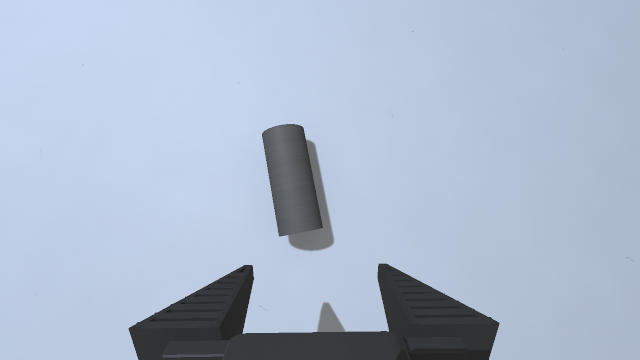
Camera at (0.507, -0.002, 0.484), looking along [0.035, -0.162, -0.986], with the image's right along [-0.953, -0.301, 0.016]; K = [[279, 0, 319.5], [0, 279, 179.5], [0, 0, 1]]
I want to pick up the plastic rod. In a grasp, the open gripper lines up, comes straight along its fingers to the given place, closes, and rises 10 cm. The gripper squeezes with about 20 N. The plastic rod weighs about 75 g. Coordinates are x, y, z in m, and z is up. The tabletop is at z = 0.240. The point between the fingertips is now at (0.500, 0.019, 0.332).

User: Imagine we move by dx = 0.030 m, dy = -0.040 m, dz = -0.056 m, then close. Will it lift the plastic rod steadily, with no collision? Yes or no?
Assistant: No

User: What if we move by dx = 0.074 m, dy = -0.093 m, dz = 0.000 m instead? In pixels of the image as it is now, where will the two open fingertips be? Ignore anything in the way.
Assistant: (187, 74) and (299, 74)

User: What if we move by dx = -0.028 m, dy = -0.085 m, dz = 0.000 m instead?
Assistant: (351, 138) and (465, 137)

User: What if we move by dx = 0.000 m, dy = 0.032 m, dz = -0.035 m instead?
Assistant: (248, 313) and (352, 311)
